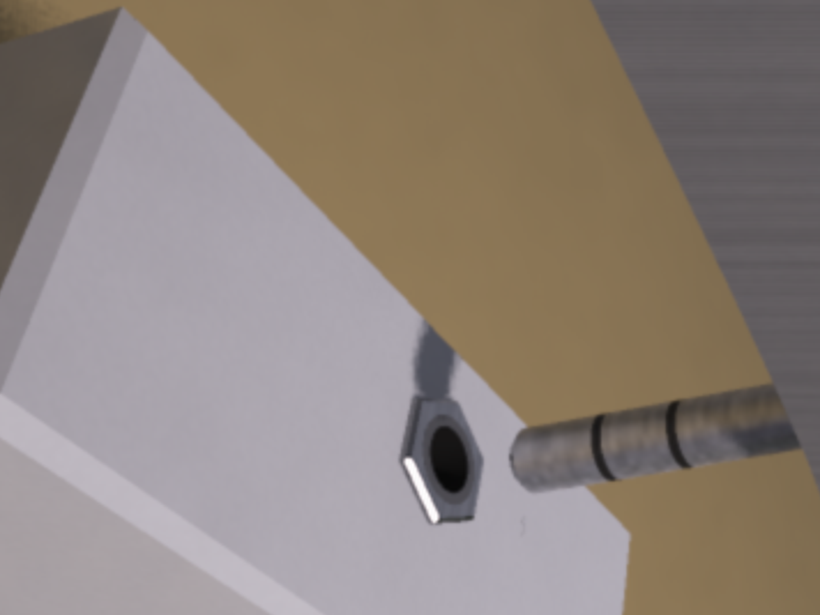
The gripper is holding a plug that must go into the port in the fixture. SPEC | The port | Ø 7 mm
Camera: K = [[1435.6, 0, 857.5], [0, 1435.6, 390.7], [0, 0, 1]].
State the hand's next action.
Move the plug 1.6 mm toward the top of the picture and 7.0 mm to the far side. Then push it straight in.

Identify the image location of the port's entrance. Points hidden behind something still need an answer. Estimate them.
[449, 459]

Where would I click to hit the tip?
[521, 462]

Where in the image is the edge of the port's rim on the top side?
[442, 425]

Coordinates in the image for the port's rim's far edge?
[467, 456]

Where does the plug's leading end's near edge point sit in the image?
[510, 464]

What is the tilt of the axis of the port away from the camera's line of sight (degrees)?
59°

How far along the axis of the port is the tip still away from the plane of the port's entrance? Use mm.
11.7 mm

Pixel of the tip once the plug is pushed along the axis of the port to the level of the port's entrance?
[414, 482]
